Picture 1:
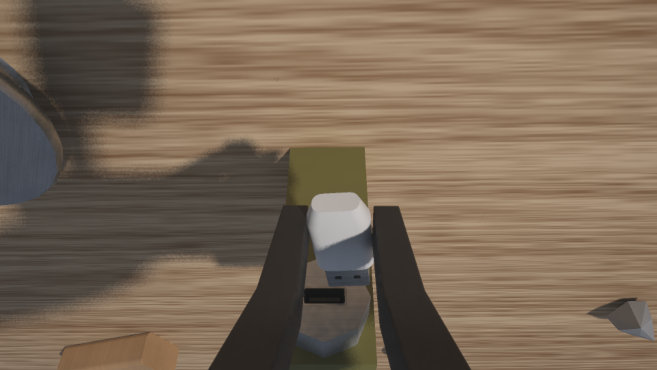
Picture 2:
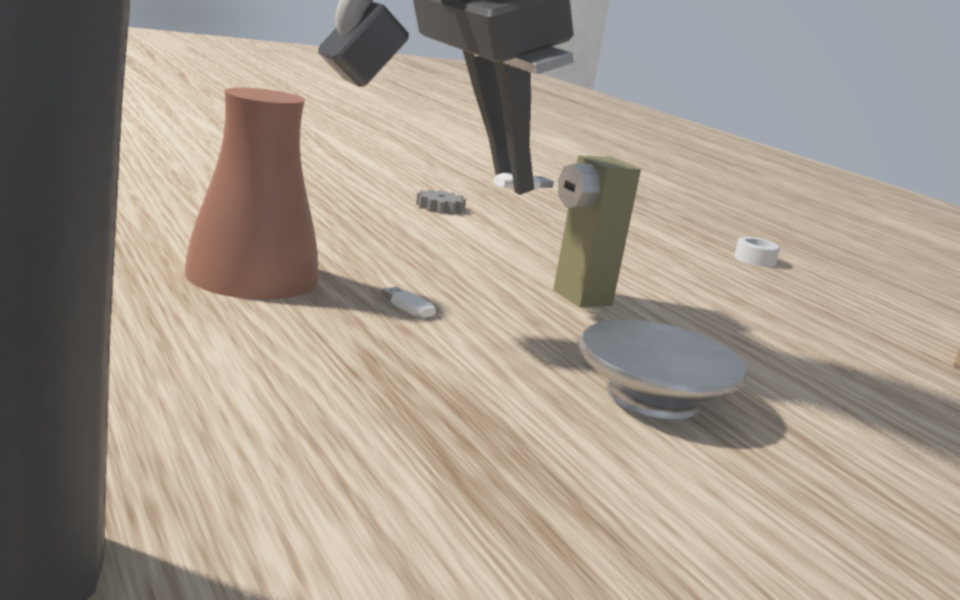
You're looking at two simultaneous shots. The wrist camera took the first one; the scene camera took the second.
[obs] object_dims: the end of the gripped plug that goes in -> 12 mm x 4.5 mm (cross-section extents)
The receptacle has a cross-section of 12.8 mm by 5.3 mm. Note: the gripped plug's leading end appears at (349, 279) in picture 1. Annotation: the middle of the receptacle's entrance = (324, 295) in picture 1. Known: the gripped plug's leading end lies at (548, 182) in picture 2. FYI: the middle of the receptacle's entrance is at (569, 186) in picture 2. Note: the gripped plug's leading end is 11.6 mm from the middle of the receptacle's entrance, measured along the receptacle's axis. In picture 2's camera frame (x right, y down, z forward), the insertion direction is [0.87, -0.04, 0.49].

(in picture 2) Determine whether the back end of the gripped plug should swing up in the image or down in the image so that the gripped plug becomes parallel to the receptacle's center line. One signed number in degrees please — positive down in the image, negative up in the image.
-0.7

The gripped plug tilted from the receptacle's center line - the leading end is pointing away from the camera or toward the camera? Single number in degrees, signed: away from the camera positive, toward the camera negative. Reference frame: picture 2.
5.8

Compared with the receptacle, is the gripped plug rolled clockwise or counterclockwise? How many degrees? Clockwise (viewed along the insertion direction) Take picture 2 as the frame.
Clockwise, 0.8 degrees

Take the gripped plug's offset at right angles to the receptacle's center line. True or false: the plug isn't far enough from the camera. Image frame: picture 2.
False

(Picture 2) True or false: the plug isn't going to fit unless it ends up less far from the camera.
True
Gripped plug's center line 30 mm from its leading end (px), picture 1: (339, 222)
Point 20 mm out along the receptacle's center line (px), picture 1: (322, 264)
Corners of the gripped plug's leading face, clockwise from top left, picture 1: (329, 273), (369, 271), (370, 285), (328, 287)
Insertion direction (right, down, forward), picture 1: [0.02, 0.63, 0.78]
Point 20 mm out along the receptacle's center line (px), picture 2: (543, 185)
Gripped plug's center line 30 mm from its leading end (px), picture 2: (510, 181)
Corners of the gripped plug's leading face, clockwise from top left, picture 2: (543, 176), (554, 181), (553, 188), (541, 182)
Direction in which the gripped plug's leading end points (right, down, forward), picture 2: [0.82, -0.06, 0.57]
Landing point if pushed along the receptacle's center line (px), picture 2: (563, 182)
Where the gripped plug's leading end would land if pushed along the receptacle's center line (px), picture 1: (348, 296)

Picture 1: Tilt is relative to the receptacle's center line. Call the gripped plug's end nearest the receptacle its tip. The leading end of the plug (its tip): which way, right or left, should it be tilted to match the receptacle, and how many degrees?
Left, 5.8°

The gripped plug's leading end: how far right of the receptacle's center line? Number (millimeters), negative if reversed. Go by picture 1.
8
